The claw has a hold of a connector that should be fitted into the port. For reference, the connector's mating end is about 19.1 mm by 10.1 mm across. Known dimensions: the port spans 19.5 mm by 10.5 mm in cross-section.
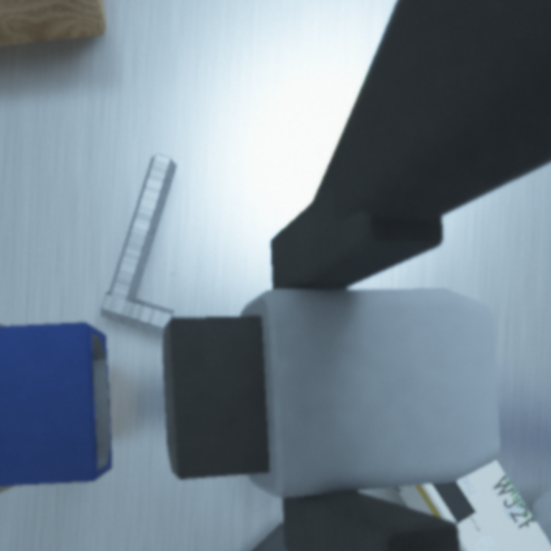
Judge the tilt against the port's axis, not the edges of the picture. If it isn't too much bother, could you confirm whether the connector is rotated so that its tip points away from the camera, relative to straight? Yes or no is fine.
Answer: No

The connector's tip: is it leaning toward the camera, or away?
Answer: toward

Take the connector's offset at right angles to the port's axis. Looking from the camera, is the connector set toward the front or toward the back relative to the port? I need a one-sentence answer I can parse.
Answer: It is set toward the front.

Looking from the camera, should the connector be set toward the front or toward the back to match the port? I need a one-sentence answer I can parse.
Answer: It should be set toward the back.

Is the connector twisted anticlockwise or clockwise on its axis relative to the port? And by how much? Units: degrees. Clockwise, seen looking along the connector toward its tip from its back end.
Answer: 0.0°

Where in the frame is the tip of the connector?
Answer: (168, 399)

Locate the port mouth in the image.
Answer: (102, 401)

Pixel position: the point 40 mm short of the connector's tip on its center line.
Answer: (451, 384)

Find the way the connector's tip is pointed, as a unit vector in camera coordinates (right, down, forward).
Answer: [-0.98, 0.05, -0.20]

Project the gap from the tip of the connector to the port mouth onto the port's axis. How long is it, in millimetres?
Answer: 11.1 mm

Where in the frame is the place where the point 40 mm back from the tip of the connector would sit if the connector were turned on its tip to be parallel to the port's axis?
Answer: (485, 383)

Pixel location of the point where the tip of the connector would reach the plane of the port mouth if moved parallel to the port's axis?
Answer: (80, 403)

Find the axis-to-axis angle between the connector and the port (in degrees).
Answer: 11.2°
